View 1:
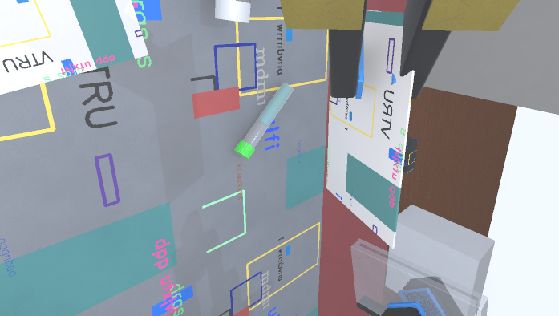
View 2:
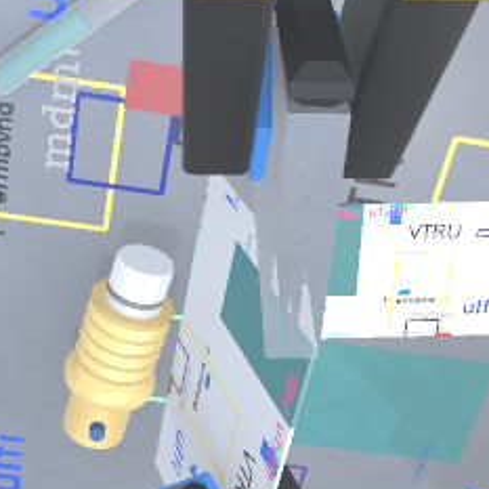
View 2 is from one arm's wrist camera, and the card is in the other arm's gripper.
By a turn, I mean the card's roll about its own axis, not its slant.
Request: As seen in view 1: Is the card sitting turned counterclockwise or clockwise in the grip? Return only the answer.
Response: counterclockwise
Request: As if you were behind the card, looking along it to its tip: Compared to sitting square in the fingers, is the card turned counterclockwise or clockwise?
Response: counterclockwise
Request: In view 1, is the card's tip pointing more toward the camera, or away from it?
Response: away
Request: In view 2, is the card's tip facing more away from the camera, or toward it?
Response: toward
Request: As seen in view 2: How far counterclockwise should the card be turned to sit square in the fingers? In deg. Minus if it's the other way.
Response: 30
